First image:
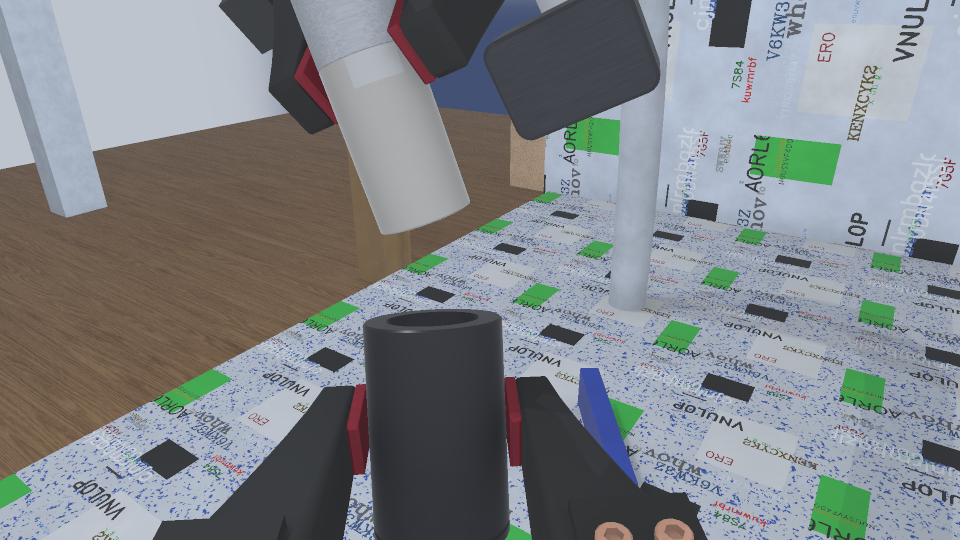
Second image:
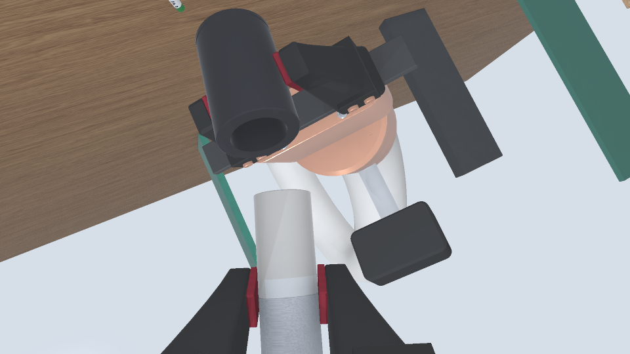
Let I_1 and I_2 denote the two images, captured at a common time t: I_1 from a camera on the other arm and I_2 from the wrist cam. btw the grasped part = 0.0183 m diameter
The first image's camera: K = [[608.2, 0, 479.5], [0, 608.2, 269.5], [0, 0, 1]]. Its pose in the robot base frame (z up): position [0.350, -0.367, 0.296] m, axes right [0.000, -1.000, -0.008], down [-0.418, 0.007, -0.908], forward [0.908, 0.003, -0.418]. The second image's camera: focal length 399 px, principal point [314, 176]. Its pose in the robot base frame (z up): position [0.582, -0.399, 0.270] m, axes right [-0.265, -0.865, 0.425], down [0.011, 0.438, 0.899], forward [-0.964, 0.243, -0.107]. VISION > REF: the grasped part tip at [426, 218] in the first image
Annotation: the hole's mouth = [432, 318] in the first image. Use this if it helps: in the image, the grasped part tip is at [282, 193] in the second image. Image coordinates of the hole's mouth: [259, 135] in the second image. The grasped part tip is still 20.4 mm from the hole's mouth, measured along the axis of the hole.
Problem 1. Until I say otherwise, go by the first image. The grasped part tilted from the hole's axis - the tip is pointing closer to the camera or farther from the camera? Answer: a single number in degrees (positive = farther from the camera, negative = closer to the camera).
8
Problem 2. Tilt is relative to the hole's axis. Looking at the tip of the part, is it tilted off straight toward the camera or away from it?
Away
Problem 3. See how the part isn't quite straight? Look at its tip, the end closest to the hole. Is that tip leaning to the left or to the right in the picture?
Right
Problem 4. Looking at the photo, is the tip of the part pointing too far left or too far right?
It's pointing too far right.
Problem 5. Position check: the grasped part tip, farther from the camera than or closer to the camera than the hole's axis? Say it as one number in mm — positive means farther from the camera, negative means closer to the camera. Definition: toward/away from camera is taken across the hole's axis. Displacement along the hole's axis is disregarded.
-5.3
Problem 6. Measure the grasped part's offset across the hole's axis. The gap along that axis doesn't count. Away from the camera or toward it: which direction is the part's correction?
Away from the camera.
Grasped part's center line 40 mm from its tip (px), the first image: [349, 9]
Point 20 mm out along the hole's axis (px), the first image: [428, 220]
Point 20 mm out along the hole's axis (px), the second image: [273, 188]
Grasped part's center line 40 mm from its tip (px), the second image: [290, 323]
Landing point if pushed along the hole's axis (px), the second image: [267, 141]
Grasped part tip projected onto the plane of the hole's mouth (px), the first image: [431, 322]
